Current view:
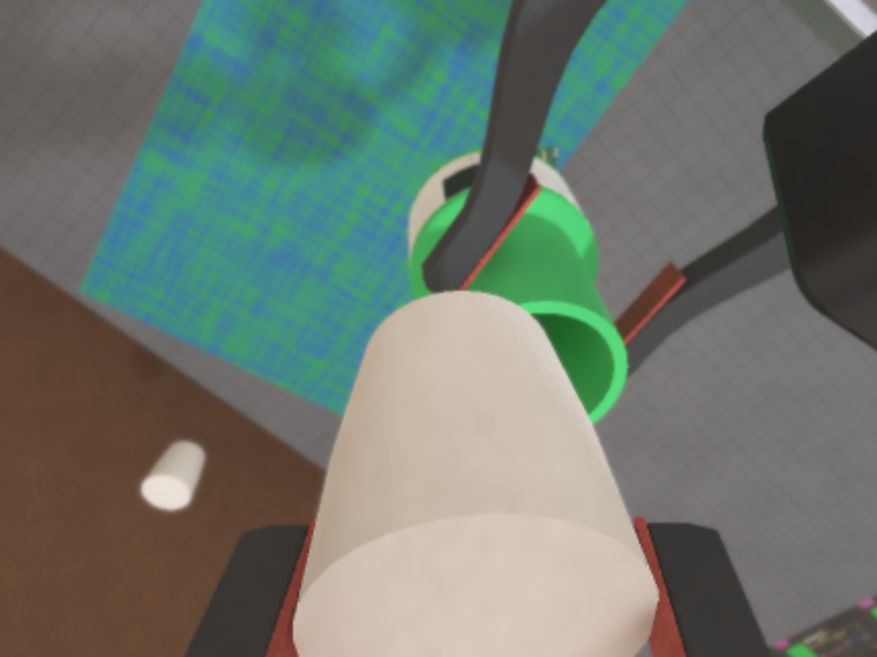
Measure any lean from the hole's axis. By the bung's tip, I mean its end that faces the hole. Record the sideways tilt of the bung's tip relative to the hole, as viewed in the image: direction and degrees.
Right, 2°
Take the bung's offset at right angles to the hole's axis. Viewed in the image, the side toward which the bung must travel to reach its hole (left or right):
Right
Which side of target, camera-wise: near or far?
Near.
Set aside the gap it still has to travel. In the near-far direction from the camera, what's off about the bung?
It's too near the camera.
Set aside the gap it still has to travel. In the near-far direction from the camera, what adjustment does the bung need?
Move it farther from the camera.
